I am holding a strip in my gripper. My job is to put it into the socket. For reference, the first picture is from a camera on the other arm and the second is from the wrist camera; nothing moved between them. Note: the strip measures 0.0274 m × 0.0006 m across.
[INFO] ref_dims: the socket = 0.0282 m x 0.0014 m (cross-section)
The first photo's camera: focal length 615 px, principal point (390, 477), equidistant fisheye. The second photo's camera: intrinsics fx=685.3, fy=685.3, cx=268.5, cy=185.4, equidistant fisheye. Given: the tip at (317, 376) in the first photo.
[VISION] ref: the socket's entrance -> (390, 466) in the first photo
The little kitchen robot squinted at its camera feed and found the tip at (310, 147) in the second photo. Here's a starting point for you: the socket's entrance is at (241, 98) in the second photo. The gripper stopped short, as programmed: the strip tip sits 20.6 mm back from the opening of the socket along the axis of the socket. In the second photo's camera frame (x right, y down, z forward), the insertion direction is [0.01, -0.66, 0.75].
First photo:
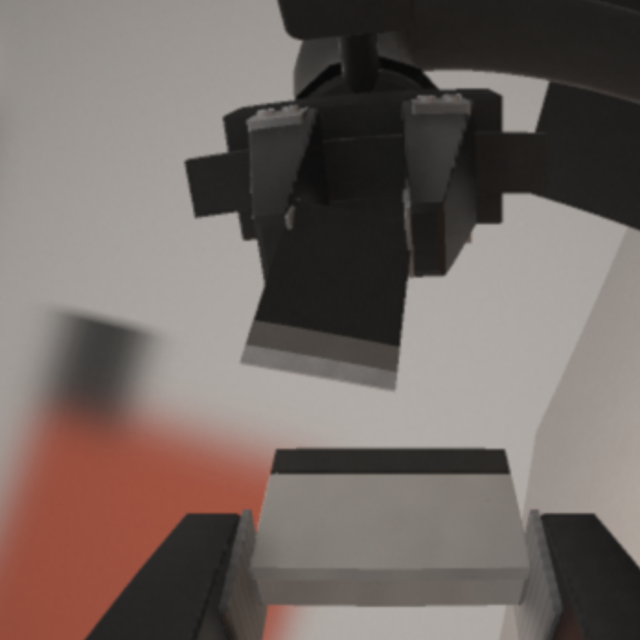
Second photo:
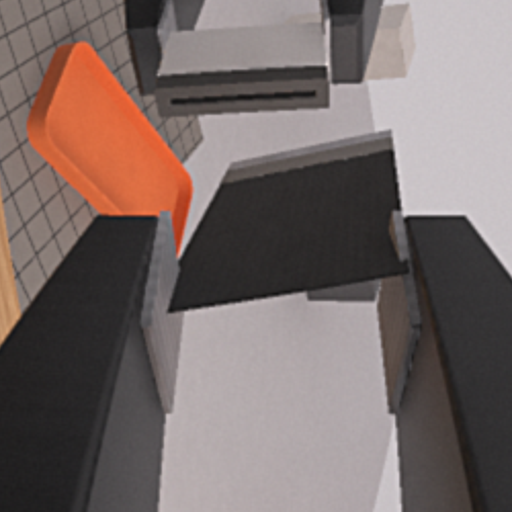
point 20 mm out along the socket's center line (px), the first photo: (390, 393)
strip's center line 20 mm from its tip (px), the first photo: (334, 296)
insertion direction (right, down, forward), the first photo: [0.00, 0.65, -0.76]
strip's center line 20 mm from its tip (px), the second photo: (299, 192)
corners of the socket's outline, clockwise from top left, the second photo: (169, 99), (315, 91), (315, 97), (170, 105)
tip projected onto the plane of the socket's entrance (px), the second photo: (306, 80)
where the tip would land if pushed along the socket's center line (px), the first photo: (304, 449)
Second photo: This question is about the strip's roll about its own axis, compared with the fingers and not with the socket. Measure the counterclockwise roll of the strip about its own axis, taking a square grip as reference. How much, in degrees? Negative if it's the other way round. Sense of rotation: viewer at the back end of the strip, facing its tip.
15
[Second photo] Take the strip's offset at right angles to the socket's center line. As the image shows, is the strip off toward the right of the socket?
Yes
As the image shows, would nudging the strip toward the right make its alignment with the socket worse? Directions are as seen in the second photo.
Yes
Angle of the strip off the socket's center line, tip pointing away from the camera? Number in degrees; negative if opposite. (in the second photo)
20
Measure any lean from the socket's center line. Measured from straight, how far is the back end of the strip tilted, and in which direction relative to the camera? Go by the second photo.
20°, toward the camera
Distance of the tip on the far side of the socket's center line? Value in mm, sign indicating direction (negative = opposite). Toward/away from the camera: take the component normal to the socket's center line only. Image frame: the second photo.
-4
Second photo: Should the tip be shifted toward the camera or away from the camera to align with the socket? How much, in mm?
4 mm away
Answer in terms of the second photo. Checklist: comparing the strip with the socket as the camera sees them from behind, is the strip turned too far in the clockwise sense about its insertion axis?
No
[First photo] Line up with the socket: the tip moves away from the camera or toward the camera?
away
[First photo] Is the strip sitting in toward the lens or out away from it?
in
